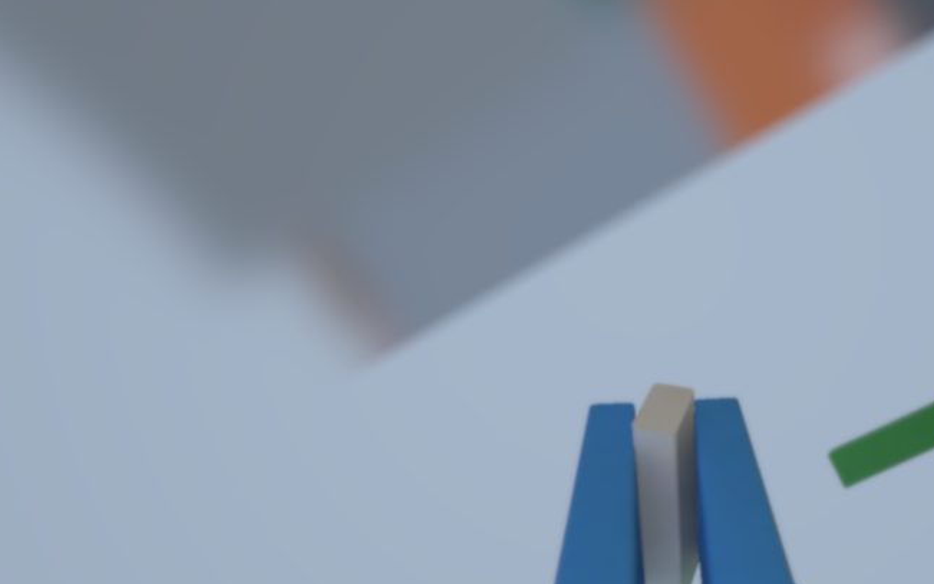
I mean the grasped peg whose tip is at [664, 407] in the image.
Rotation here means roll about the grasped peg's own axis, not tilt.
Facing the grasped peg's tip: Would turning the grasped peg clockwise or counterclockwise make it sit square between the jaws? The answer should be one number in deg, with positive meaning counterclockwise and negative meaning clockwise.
19
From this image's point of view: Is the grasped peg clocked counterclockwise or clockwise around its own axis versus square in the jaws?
clockwise
